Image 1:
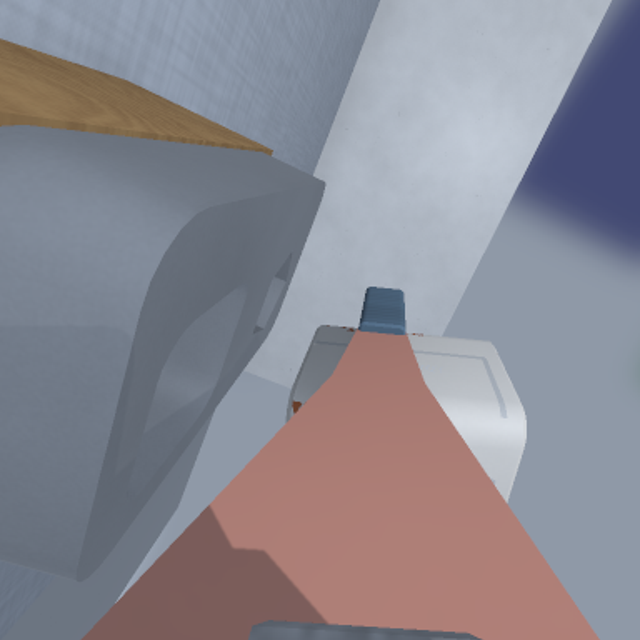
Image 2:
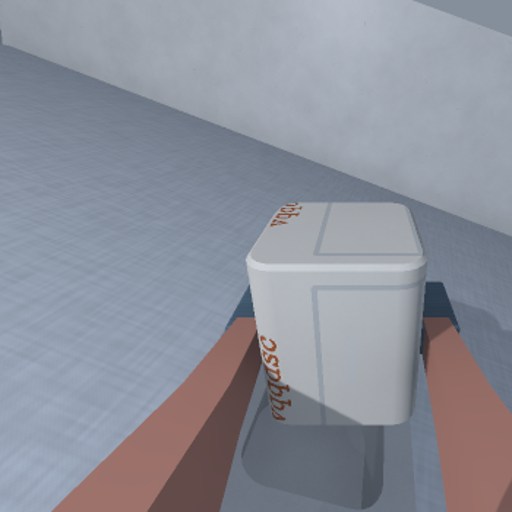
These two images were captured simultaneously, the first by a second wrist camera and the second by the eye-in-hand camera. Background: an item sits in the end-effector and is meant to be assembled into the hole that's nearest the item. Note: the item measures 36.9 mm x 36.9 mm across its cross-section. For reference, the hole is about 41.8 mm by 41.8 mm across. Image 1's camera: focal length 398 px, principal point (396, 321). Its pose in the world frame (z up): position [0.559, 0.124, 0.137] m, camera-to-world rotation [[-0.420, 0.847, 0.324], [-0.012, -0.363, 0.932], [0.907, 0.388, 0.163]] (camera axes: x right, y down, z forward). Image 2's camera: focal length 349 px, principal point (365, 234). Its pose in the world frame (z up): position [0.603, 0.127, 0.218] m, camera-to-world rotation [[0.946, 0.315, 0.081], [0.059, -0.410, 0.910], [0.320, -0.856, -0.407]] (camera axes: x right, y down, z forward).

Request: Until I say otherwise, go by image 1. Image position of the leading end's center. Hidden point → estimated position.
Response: (304, 419)
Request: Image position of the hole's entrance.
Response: (196, 379)
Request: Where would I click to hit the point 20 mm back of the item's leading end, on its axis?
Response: (389, 426)
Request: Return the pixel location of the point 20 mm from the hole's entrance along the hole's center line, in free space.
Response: (281, 411)
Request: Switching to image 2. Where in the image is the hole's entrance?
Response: (321, 425)
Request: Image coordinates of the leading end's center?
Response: (345, 368)
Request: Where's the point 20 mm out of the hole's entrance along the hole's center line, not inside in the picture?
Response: (340, 382)
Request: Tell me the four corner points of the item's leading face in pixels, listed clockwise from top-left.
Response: (295, 328), (400, 328), (413, 423), (269, 423)
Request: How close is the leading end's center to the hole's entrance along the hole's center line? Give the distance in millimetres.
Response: 25.7 mm
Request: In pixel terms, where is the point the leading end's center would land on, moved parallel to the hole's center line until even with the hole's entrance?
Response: (321, 425)
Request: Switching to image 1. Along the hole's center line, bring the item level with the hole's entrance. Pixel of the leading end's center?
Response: (196, 379)
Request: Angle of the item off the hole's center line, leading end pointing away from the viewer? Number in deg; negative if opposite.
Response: +12
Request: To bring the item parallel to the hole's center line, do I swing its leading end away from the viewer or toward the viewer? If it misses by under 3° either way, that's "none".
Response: Toward
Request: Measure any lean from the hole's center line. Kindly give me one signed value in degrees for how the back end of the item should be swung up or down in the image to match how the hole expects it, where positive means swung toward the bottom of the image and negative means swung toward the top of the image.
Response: +15°
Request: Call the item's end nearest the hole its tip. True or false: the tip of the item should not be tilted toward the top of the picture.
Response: False
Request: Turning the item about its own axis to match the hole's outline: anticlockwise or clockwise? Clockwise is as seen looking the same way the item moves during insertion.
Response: Clockwise
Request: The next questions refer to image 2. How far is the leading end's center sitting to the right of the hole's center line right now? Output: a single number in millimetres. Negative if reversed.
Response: -0.1
